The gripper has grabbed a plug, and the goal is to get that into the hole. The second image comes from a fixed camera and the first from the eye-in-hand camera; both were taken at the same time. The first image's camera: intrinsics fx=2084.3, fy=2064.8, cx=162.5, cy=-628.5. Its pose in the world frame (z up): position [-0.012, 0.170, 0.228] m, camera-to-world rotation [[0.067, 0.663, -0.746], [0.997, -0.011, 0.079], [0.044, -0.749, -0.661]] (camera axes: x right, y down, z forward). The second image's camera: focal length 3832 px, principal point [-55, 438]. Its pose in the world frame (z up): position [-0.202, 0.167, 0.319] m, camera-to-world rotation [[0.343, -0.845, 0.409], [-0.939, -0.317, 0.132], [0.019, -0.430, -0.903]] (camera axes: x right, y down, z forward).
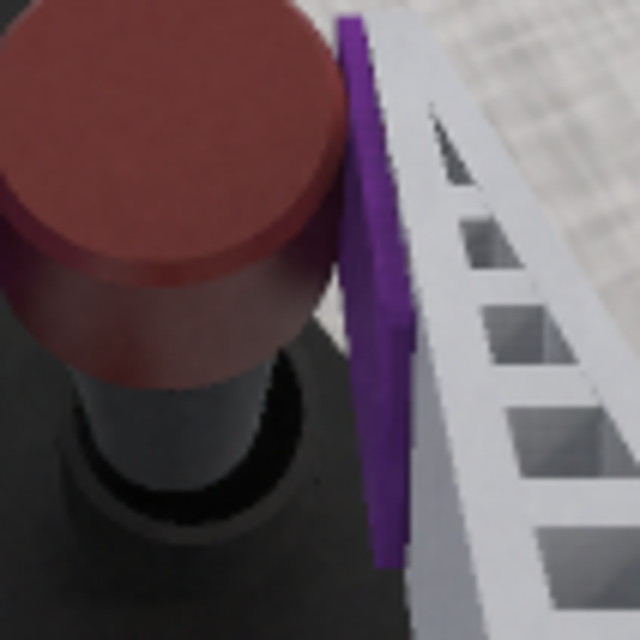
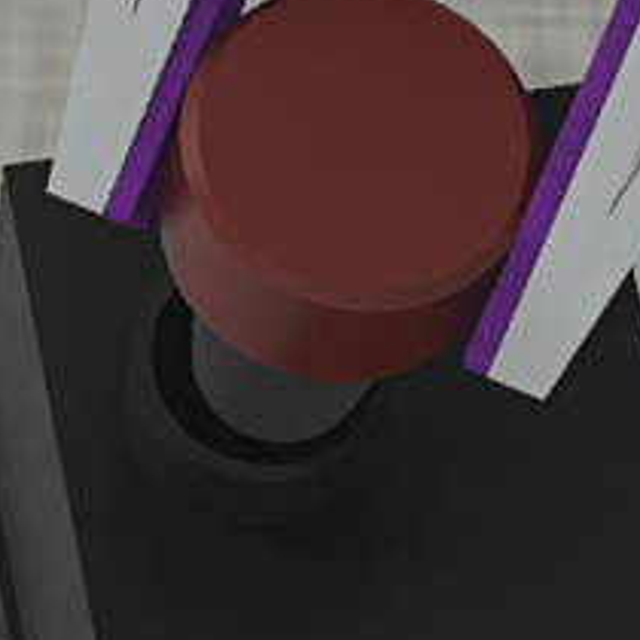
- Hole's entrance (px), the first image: [188, 405]
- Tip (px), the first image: [174, 403]
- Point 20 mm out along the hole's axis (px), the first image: [191, 262]
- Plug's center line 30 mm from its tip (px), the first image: [163, 177]
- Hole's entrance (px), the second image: [265, 357]
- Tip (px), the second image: [278, 361]
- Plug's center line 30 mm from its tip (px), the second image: [342, 193]
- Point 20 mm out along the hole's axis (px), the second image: [297, 246]
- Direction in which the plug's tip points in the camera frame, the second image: [-0.06, 0.35, 0.94]
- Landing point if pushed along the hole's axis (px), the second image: [278, 363]
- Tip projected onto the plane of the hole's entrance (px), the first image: [174, 405]

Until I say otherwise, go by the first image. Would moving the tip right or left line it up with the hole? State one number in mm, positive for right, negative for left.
1.0

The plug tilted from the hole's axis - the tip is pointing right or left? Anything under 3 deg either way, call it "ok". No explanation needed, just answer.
ok

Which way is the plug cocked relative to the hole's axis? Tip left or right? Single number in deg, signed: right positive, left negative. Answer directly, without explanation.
1.5

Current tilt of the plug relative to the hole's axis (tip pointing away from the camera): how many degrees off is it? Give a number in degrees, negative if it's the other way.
0.1

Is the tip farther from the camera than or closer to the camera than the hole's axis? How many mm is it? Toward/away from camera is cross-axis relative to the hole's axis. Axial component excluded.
0.0 mm

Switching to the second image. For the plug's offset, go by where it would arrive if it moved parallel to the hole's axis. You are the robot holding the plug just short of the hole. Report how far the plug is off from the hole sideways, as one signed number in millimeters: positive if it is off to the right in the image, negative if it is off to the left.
+1.0 mm

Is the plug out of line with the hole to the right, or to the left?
right

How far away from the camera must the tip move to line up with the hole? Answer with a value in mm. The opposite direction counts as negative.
0.2
